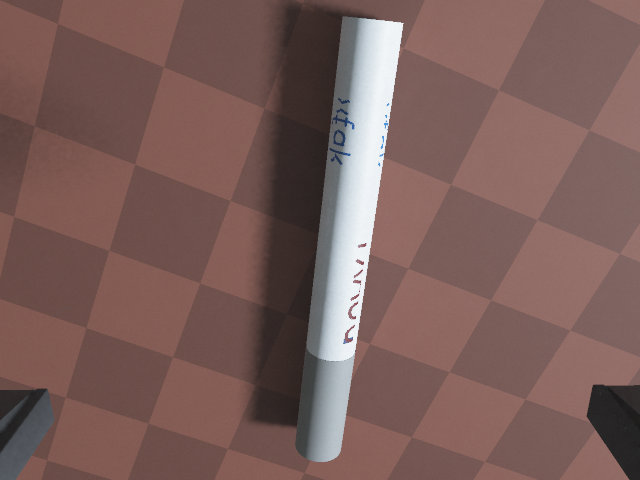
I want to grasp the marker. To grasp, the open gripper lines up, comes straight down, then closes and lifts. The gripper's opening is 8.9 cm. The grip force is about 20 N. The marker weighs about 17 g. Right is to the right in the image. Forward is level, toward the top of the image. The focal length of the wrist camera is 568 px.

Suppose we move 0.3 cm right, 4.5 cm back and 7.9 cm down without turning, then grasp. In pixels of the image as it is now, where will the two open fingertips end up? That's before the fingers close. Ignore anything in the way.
(191, 364) and (465, 362)

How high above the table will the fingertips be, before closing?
1.0 cm

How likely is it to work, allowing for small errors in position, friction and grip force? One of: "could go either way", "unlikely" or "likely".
could go either way

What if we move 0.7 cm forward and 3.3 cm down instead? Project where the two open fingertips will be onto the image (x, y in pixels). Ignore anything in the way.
(113, 278) and (526, 275)
